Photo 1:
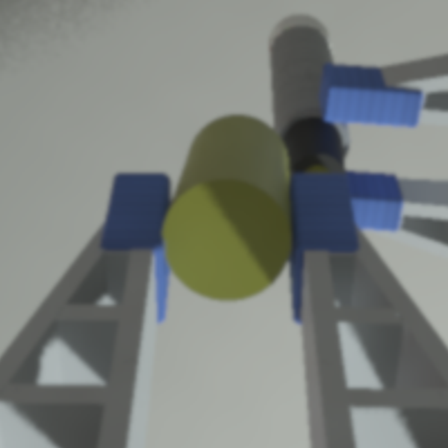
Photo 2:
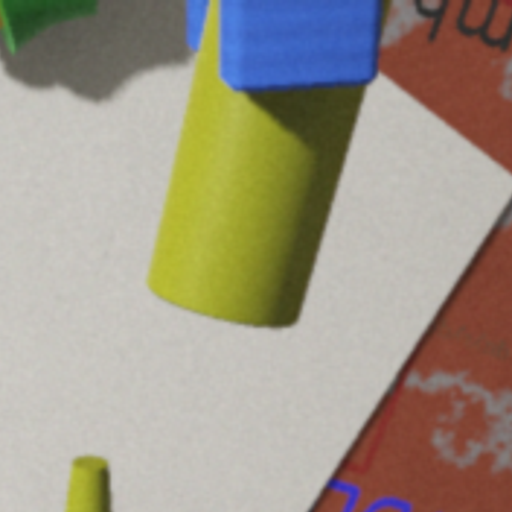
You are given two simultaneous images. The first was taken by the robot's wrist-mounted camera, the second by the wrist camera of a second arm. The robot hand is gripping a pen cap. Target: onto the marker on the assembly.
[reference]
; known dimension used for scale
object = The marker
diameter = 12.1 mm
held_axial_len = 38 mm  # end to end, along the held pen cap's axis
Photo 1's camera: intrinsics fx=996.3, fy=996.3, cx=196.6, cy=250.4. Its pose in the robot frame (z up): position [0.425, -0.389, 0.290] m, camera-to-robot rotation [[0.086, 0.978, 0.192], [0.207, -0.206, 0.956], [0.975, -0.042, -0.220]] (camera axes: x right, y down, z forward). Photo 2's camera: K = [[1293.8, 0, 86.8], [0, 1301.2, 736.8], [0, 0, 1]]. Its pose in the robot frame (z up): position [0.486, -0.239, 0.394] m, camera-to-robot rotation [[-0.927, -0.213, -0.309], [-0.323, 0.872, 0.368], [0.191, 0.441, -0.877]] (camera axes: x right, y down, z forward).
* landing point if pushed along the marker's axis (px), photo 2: (212, 411)

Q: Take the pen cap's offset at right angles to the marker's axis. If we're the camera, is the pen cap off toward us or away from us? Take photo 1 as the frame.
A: toward us

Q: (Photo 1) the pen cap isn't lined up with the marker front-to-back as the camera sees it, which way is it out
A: forward, toward the camera
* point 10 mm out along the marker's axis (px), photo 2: (93, 358)
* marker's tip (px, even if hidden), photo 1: (320, 208)
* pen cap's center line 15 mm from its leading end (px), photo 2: (262, 144)
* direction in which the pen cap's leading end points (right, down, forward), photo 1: [0.07, -0.34, 0.94]
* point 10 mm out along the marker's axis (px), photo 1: (324, 236)
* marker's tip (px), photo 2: (90, 462)
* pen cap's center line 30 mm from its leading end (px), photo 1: (229, 221)
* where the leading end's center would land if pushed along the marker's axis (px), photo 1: (238, 135)

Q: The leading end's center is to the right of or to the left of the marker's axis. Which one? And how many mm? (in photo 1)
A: left, 13.4 mm
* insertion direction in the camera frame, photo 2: [-0.03, 0.83, 0.55]

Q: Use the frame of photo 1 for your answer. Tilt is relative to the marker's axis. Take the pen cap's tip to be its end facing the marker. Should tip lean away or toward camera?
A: toward

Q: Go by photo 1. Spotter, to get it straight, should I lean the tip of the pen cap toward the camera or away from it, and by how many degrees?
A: Toward the camera, 11°
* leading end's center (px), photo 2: (221, 303)
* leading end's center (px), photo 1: (237, 163)

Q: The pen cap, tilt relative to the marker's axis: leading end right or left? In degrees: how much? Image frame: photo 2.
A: left, 10 deg

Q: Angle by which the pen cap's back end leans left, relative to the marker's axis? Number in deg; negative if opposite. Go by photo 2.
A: -10

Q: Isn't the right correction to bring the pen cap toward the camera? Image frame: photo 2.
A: Yes
